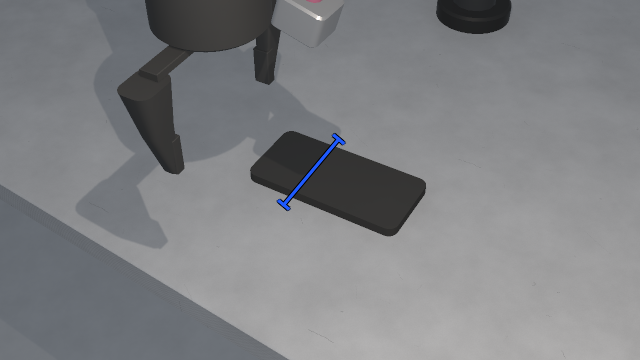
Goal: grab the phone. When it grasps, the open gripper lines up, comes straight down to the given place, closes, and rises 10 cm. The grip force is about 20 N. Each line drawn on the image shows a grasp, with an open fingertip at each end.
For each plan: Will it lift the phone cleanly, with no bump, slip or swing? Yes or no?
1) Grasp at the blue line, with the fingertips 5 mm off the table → Yes
